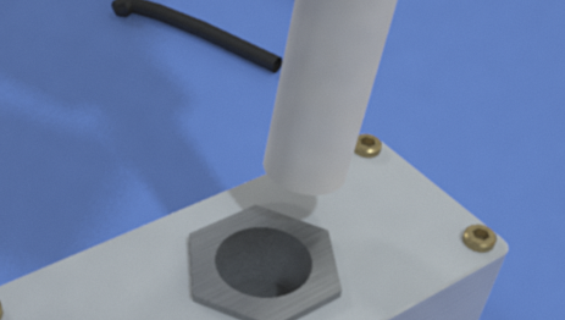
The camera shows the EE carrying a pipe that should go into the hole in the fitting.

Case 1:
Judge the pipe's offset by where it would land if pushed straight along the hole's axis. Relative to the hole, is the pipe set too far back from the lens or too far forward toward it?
Too far back from the lens, 16 mm.
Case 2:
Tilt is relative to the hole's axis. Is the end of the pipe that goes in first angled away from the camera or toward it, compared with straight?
toward
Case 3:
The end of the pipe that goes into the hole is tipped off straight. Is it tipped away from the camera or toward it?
toward
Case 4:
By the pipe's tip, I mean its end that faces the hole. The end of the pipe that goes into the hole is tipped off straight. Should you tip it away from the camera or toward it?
away
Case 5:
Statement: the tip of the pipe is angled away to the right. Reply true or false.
false
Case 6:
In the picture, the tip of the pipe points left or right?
left
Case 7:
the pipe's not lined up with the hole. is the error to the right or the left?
to the right
